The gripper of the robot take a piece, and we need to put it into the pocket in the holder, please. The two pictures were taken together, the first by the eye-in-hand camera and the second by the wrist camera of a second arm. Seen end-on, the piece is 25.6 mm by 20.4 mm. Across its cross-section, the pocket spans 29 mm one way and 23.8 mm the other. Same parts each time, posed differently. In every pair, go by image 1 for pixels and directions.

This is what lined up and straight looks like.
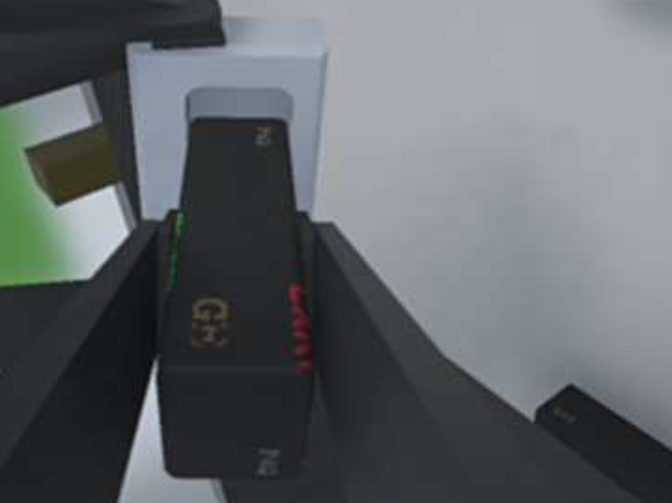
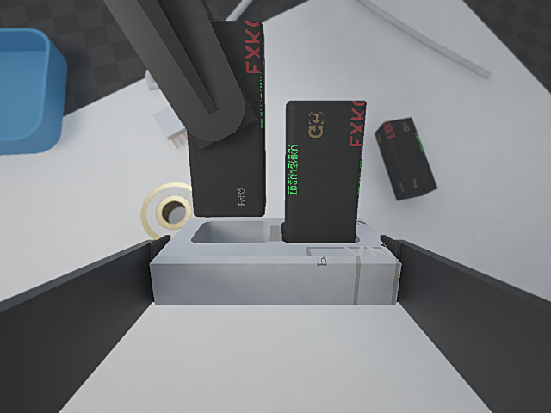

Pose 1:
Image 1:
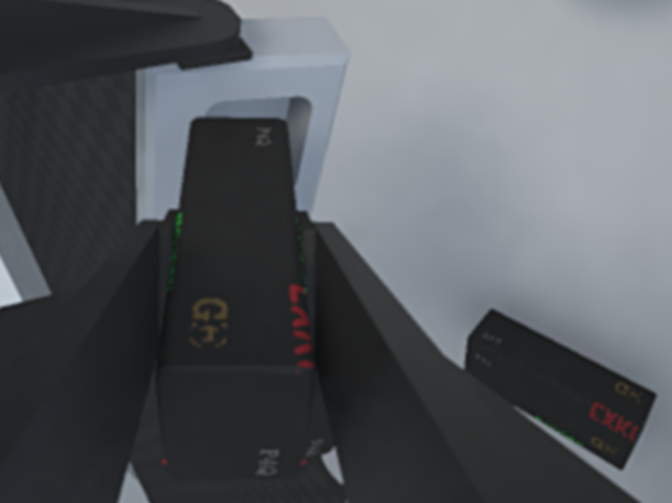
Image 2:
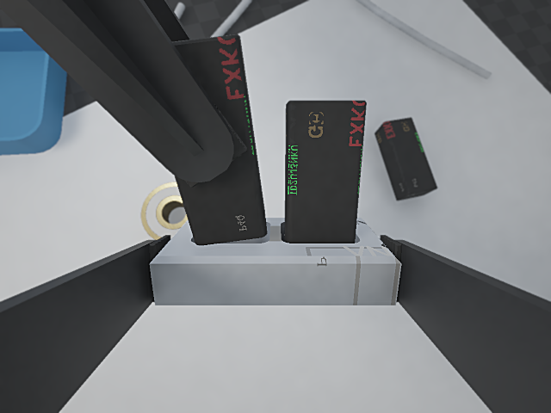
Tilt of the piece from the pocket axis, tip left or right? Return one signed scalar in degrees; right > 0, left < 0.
+12
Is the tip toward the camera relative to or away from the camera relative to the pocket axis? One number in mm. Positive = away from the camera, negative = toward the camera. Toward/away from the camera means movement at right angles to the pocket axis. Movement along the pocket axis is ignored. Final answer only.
-1
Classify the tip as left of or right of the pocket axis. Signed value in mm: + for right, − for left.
-4
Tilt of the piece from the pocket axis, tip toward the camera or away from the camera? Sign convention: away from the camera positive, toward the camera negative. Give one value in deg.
+11
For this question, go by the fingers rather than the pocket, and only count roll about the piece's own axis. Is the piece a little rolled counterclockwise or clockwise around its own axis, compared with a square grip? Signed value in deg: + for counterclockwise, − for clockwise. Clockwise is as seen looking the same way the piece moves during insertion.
0
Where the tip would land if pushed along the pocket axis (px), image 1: (234, 155)
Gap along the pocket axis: 4 mm

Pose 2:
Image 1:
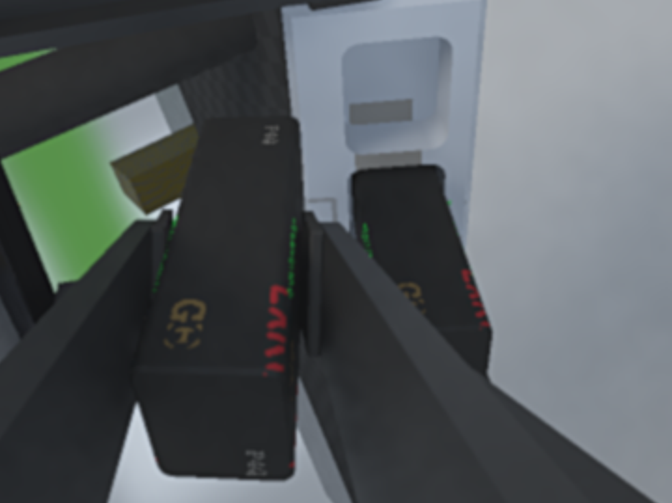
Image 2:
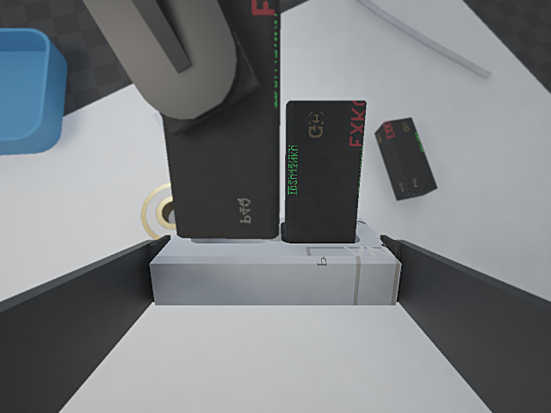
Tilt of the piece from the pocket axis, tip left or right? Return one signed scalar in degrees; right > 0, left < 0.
+3
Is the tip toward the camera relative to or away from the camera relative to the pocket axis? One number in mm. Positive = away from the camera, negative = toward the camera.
+4
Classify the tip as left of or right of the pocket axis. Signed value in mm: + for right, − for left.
-32
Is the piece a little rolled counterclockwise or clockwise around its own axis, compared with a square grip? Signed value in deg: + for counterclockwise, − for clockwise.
+7
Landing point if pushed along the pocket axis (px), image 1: (257, 128)
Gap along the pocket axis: 15 mm
